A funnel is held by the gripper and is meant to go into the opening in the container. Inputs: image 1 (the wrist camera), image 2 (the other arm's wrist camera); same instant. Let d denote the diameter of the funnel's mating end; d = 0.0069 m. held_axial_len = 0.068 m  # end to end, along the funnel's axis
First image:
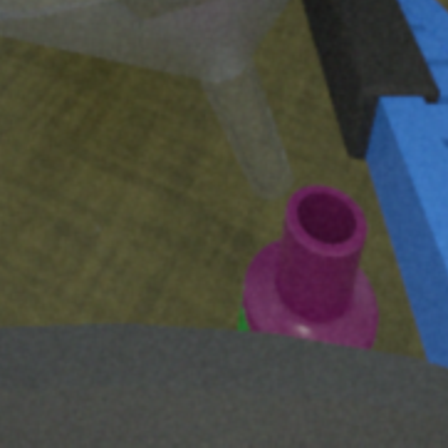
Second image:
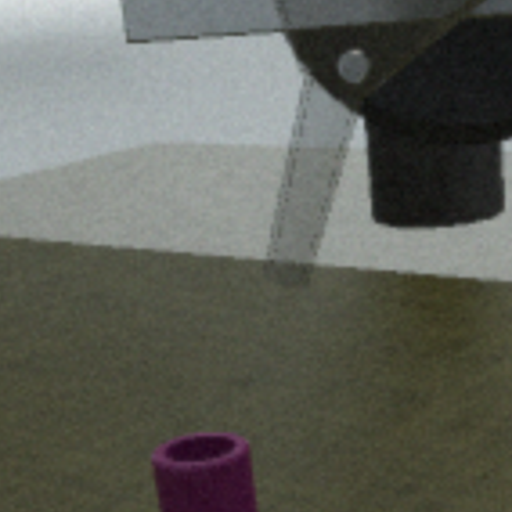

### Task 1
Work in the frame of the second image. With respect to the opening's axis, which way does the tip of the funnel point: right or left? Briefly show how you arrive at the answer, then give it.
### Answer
Tip at x=285, y=279
30 mm back along its center line: x=351, y=19
If it were straight, that would be at x=253, y=7
The difference has a component of 93.7 px right
At about 9.14 px/mm, that's 93.7 / 9.14 = 10.3 mm
Its upper end leans asin(10.3 / 30) = 20° that way, so its tip points left
=> Left
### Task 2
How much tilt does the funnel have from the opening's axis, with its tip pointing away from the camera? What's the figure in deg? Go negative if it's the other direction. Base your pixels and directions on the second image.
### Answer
6
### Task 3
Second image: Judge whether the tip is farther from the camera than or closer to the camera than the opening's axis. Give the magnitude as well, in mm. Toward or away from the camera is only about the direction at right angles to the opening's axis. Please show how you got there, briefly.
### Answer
The second image: tip at x=285, y=279, opening at x=200, y=448
The first image: tip at x=271, y=180, opening at x=326, y=217
Let g be the gap along the axis, d the offset away from the second image's camera, and s the offset to the right in the second image
s ≈ 12.8 mm
In the second image it looks 18.5 mm out along the axis: 0.94 g + 0.35 d - 0.01 s = 18.5
In the first image it looks 2.1 mm out along the axis: 0.62 g - 0.63 d - 0.46 s = 2.1
Solving: g = 18.0 mm, d = 5.0 mm
=> 5.0 mm farther
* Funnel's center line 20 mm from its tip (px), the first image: x=227, y=73
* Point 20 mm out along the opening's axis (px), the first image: x=345, y=123
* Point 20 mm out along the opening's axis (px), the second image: x=174, y=285
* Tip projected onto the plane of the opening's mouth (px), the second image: x=301, y=422
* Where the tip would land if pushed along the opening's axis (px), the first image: x=259, y=267
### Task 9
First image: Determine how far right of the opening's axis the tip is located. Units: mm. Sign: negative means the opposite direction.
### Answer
-8.0
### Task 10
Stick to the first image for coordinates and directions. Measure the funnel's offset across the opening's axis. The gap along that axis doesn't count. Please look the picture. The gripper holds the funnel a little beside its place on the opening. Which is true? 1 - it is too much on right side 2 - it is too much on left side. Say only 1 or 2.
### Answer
2
